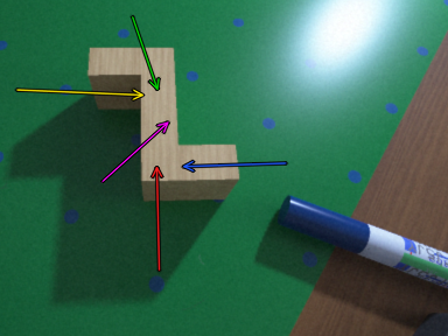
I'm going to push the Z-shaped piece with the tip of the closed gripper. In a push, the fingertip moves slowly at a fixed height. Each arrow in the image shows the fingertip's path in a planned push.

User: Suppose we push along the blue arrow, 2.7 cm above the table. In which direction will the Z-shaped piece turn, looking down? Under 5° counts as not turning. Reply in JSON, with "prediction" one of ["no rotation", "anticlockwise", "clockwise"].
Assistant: {"prediction": "clockwise"}

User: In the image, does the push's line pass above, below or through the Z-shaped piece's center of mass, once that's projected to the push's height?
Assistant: Below it

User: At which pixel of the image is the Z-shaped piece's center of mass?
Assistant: (158, 124)

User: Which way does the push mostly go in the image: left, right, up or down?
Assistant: left

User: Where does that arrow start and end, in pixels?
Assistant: From (285, 163) to (184, 166)
